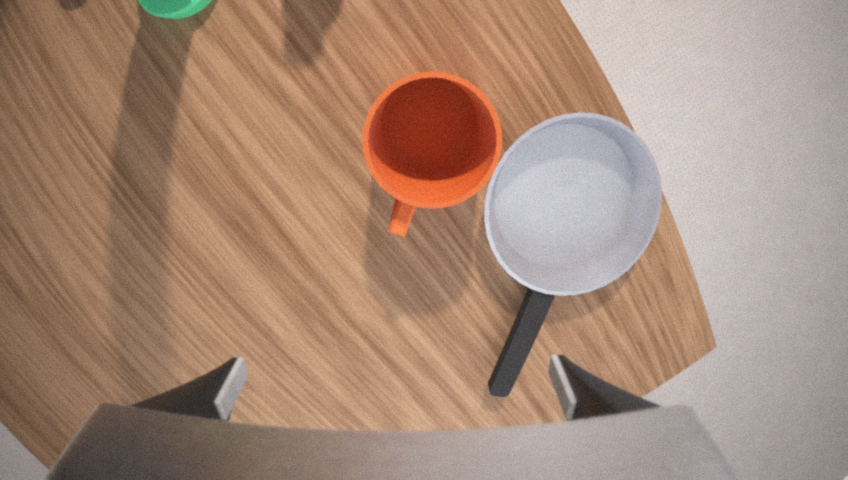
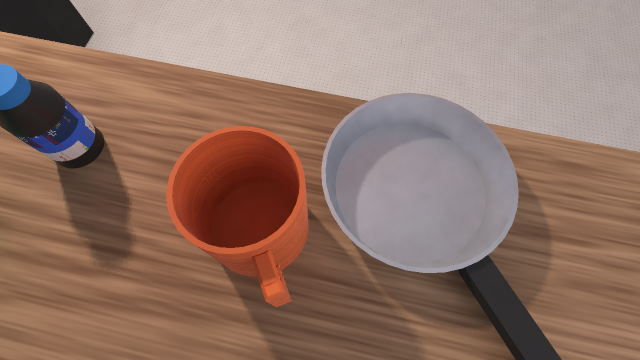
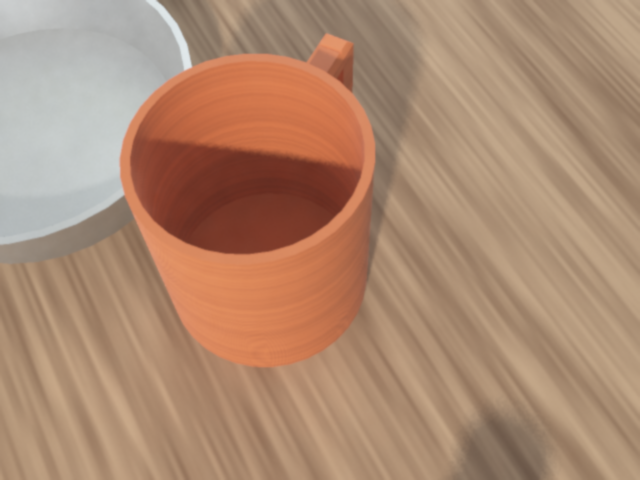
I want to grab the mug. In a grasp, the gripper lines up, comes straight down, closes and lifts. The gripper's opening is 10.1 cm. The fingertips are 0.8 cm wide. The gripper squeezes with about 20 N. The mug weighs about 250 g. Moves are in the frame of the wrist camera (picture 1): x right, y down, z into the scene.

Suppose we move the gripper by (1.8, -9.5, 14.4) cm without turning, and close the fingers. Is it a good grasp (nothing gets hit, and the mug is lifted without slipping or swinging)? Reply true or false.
true

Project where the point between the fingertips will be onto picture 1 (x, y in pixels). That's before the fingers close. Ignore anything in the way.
(437, 158)

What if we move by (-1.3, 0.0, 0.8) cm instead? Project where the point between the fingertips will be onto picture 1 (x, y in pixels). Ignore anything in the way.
(357, 361)

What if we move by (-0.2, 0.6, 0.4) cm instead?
(388, 381)

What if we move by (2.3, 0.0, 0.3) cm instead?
(466, 367)

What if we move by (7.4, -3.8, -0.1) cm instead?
(619, 250)
